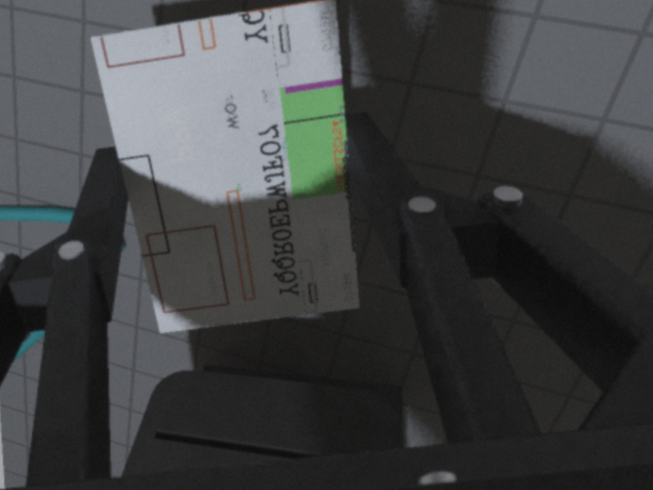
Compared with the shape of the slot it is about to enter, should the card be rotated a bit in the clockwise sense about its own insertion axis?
Yes
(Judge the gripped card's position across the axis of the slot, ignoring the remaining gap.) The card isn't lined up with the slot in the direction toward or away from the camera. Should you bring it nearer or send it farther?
Nearer
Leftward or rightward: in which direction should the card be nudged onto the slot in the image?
Leftward
